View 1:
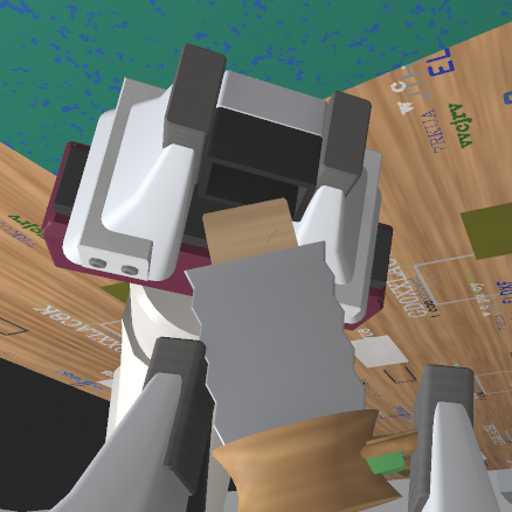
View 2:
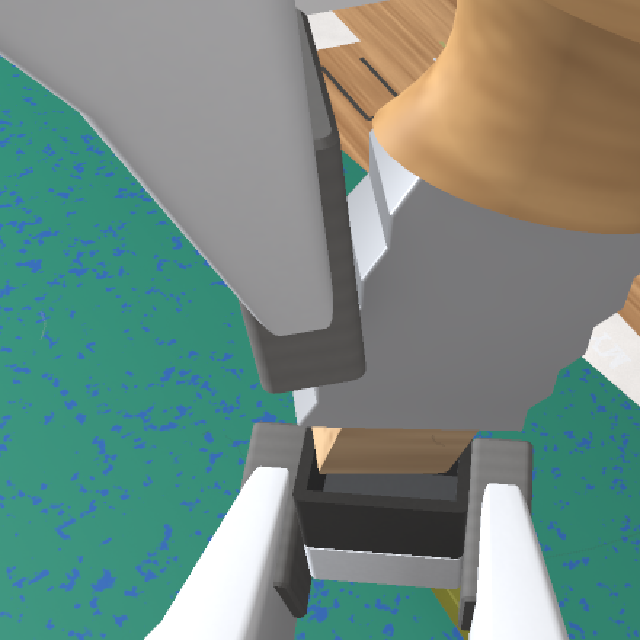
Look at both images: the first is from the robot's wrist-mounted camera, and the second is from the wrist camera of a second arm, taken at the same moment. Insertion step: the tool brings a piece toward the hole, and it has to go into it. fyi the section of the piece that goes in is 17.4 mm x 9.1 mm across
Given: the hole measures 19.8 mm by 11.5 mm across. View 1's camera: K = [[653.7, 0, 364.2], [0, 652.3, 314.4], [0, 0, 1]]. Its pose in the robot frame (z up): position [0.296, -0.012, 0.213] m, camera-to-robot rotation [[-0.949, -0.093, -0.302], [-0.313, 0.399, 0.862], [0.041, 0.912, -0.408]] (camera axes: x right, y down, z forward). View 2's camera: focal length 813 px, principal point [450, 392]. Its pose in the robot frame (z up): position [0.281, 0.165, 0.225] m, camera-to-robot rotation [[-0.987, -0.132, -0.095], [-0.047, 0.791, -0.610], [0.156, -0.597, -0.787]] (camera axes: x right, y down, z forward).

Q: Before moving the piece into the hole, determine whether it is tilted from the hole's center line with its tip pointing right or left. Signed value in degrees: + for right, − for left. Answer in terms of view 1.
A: -20
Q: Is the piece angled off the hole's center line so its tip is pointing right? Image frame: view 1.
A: no
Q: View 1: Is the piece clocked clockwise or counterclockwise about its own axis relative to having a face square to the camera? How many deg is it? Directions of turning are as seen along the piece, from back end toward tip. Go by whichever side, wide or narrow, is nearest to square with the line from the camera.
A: 0°
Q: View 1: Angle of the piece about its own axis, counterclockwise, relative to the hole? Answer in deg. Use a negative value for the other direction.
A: 17
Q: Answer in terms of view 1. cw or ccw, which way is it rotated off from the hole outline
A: ccw
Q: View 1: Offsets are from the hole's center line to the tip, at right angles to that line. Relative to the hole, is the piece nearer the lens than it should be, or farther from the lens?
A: Farther
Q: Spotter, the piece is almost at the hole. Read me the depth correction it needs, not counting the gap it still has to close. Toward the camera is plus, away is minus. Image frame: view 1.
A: +1 mm
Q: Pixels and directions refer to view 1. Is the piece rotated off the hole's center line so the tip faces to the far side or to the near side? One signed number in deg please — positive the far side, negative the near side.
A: -1
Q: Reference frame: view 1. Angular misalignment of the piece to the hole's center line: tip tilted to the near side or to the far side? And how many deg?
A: near side, 1°
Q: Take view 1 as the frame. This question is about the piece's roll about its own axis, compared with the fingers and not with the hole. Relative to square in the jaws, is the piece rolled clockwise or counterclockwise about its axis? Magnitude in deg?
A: clockwise, 1°
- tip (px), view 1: [246, 216]
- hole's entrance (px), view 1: [255, 191]
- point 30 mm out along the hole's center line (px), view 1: [232, 316]
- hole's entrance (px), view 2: [385, 459]
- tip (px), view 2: [377, 444]
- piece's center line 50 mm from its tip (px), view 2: [560, 138]
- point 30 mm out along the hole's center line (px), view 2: [378, 305]
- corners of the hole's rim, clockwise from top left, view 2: [320, 419], [460, 430], [455, 501], [306, 490]
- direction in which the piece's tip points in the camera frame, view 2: [-0.38, 0.56, 0.74]
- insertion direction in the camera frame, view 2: [-0.03, 0.61, 0.79]
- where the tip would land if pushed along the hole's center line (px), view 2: [379, 468]
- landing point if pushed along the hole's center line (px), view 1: [250, 194]
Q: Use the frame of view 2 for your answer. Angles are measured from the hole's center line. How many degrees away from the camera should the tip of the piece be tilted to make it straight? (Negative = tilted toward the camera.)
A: -2°
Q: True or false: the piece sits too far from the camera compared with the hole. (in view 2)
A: False
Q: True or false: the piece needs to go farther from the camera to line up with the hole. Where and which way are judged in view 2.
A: True
